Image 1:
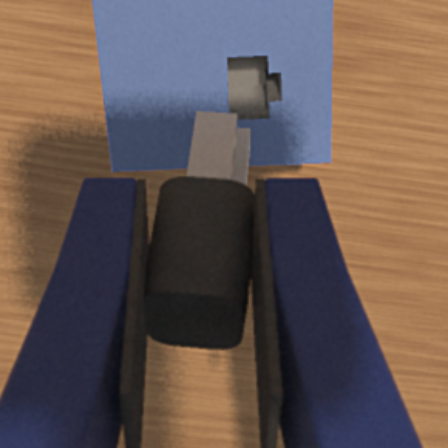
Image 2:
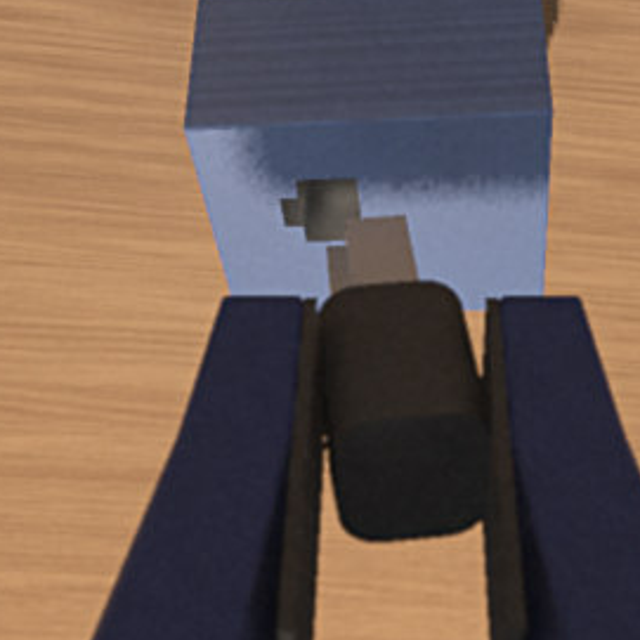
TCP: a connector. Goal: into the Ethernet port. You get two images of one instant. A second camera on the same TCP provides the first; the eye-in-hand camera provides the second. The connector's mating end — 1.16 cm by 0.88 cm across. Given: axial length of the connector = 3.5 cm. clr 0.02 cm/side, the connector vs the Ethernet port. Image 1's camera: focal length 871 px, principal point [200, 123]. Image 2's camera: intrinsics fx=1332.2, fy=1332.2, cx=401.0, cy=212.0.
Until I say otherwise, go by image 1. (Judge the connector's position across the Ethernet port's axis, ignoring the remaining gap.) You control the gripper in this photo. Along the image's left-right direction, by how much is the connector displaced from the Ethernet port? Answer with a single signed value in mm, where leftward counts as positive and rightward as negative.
+6 mm
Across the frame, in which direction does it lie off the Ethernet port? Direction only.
left
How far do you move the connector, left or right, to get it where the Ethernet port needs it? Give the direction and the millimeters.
6 mm right
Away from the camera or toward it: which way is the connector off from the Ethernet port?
away
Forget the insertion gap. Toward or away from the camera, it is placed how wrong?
Too far away from the camera
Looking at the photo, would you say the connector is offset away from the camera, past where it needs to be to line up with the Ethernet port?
Yes
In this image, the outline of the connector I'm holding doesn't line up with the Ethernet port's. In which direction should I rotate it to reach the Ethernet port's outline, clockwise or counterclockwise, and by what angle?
Counterclockwise, 3°.
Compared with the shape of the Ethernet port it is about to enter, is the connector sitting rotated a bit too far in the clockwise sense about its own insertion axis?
Yes
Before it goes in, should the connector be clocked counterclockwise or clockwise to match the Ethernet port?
counterclockwise
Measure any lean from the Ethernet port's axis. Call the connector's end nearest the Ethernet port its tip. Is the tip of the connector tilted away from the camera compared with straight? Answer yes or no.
no
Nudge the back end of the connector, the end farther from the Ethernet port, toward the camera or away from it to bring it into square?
Toward the camera
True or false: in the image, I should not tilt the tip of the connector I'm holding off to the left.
False
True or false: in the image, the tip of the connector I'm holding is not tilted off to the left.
True
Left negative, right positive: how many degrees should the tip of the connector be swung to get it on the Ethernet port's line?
-7°
